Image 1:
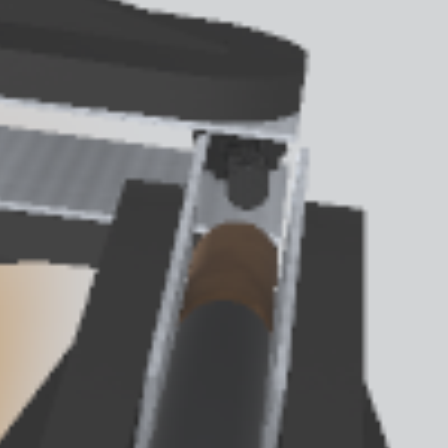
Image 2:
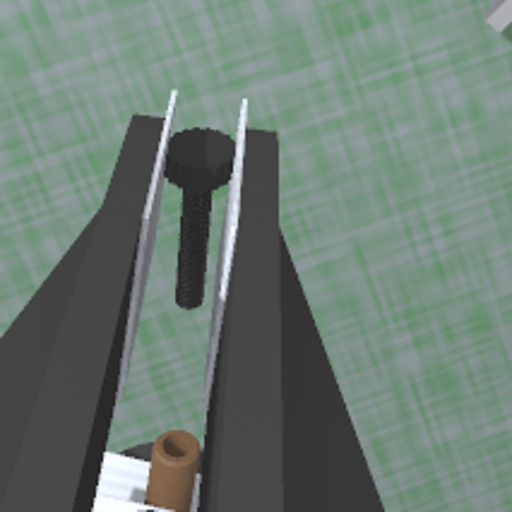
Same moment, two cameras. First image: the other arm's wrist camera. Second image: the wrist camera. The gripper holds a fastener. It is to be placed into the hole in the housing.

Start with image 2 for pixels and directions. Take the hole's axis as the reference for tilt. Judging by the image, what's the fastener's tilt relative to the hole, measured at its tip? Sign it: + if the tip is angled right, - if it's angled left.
4°

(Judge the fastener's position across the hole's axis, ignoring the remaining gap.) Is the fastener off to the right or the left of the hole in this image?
The left

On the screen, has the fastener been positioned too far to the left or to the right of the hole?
It has been positioned too far to the left.

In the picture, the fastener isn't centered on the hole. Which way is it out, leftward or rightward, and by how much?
Leftward, 1.5 mm

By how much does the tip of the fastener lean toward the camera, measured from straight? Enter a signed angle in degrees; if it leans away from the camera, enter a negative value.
-4°

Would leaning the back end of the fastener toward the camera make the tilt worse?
Yes

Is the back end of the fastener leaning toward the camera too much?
Yes
